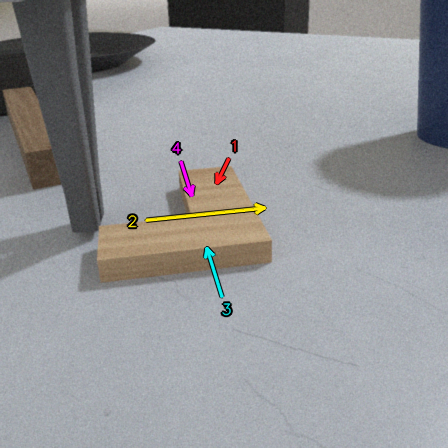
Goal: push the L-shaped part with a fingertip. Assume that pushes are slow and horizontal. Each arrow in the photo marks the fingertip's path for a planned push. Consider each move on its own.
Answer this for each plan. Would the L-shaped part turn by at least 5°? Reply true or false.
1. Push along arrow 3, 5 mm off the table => false
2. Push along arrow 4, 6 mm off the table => false
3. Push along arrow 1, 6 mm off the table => false
